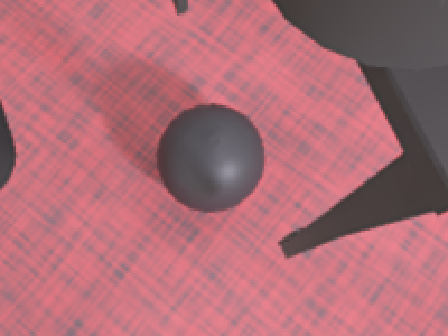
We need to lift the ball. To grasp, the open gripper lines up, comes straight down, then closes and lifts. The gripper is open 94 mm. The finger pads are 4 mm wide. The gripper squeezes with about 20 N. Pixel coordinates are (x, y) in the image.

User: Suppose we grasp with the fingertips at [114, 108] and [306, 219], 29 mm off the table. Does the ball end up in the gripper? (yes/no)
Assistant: yes
